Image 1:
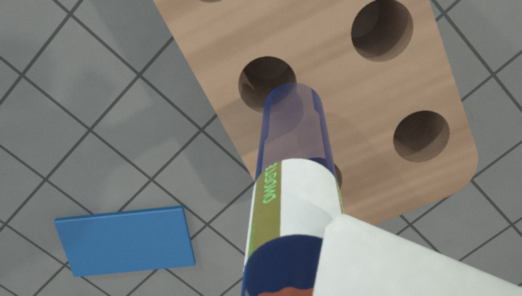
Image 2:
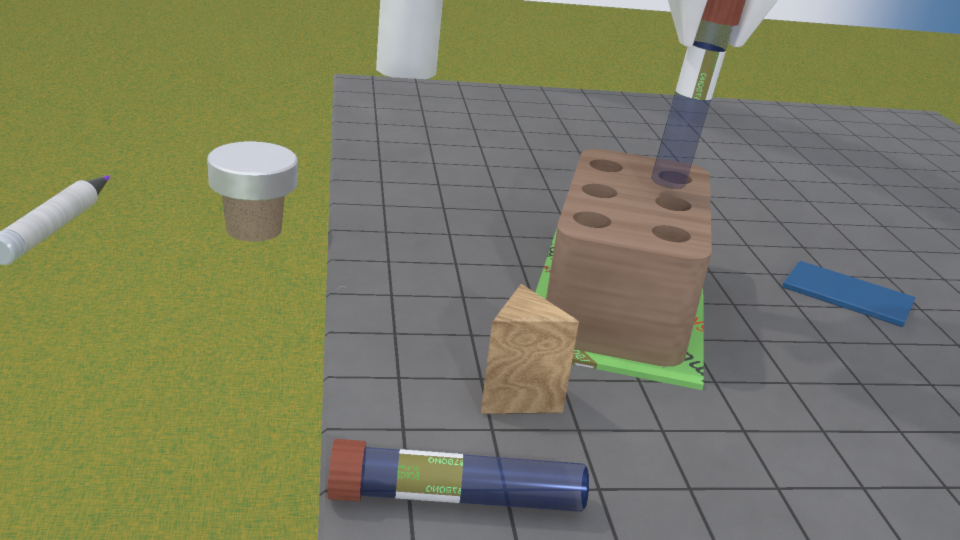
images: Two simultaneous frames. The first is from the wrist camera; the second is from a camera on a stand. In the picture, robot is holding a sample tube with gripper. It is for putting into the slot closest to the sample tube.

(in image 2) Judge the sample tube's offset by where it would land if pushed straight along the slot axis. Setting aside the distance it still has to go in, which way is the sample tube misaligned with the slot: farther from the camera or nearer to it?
Farther

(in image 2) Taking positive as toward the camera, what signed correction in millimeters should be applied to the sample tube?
+8 mm

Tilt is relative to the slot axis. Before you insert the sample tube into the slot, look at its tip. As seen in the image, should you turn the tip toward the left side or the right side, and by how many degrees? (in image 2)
The right side, 4 degrees

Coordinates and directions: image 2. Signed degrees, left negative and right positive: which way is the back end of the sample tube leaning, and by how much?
+4°

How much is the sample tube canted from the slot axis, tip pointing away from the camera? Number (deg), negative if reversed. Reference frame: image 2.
-2
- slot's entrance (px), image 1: (267, 85)
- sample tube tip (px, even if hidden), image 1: (293, 109)
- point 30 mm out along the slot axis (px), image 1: (268, 120)
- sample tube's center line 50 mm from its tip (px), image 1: (296, 212)
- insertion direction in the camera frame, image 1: [0.00, -0.40, 0.92]
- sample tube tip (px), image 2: (667, 182)
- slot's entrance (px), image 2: (673, 203)
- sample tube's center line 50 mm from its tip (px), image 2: (696, 82)
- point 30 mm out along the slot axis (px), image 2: (686, 144)
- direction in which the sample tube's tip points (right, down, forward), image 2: [-0.18, 0.87, 0.45]
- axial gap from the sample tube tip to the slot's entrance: 0.7 cm
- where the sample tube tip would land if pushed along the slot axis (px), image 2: (665, 196)
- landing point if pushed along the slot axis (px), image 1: (291, 102)

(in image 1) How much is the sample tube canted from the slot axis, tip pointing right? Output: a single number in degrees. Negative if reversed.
3

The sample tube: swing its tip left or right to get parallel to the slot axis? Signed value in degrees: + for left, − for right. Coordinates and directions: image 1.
3
